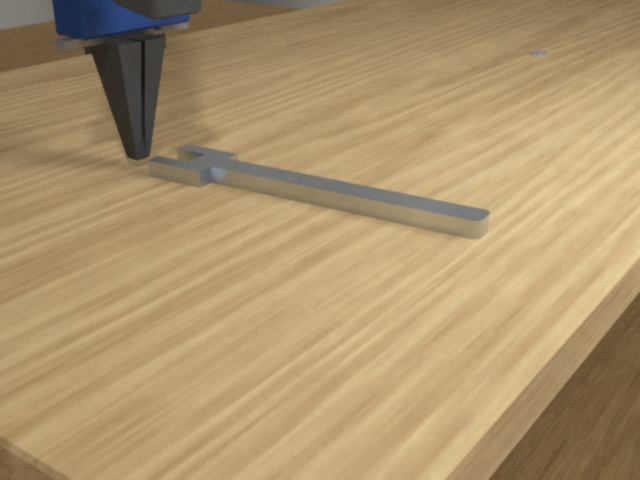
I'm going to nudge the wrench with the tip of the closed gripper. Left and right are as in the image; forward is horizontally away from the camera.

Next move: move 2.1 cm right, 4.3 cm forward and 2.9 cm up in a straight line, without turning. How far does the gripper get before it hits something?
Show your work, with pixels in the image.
Path of the gripper's tip: [138, 157] to [176, 98]
Height above the table: 0.7 cm to 3.6 cm
Nothing is in the way.
Answer: All the way
